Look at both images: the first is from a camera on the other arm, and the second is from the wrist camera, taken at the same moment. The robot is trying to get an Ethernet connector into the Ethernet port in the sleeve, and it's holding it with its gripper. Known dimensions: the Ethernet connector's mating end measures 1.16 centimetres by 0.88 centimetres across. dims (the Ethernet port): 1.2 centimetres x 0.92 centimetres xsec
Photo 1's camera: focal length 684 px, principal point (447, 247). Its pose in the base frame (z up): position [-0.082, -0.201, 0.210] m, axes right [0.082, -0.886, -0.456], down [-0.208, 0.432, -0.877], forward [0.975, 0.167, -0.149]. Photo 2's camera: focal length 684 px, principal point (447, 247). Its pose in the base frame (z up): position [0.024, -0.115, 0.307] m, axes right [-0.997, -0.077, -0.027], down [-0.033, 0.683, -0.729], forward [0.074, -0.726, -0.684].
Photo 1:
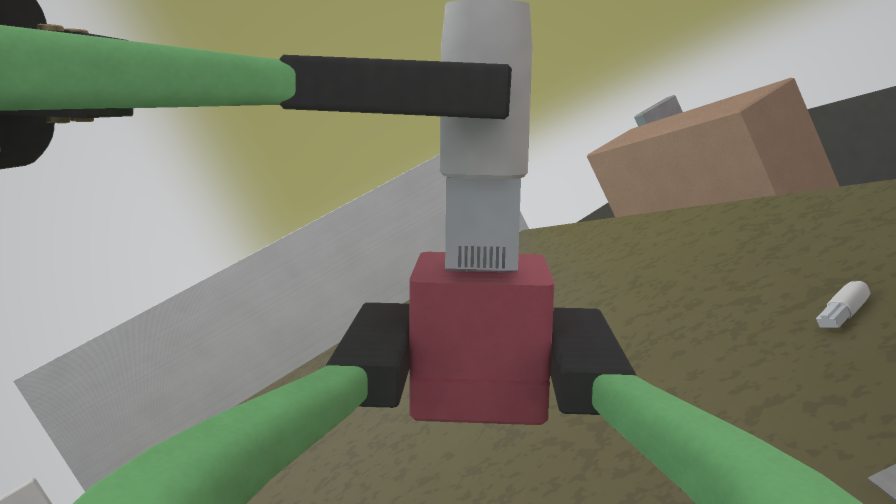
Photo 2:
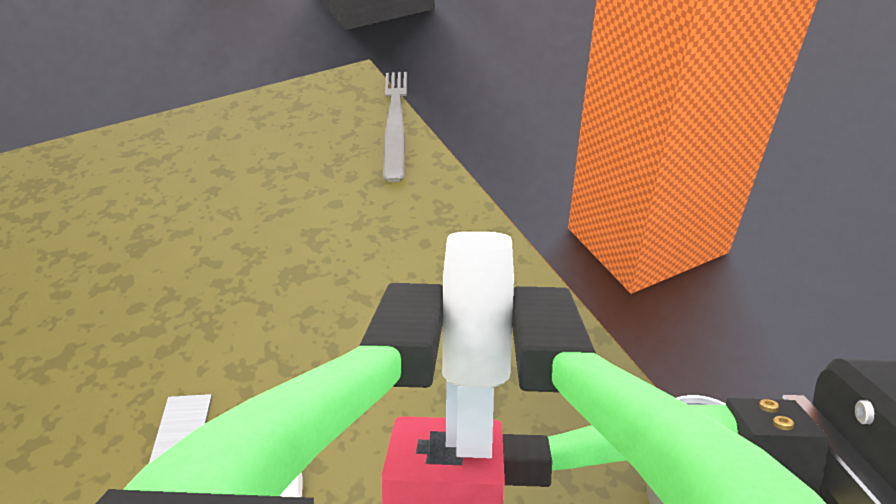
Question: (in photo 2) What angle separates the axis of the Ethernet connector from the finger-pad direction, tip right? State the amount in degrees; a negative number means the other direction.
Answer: 0.1
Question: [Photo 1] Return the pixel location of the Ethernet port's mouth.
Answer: (481, 266)
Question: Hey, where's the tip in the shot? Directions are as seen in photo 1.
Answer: (481, 266)
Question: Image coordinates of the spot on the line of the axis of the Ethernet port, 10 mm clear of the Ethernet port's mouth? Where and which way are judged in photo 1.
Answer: (483, 209)
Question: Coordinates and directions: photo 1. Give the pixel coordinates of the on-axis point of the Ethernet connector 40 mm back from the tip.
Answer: (487, 10)
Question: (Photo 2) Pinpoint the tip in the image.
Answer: (474, 441)
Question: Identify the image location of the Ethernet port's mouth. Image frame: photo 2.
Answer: (445, 447)
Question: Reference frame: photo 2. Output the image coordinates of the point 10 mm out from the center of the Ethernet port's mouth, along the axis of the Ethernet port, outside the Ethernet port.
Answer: (446, 401)
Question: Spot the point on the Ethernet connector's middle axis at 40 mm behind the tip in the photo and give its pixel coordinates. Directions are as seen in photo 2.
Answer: (479, 244)
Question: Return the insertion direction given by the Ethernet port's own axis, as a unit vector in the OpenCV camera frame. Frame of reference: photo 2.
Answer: [-0.01, 0.96, 0.26]
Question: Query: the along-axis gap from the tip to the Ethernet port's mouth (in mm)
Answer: 1.5 mm
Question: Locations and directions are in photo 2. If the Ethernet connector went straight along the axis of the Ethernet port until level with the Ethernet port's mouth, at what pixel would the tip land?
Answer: (474, 448)
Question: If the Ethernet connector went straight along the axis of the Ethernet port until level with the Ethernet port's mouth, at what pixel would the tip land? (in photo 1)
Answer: (481, 275)
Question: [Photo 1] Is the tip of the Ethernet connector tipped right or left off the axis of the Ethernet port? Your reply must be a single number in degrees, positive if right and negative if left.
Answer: 0.0
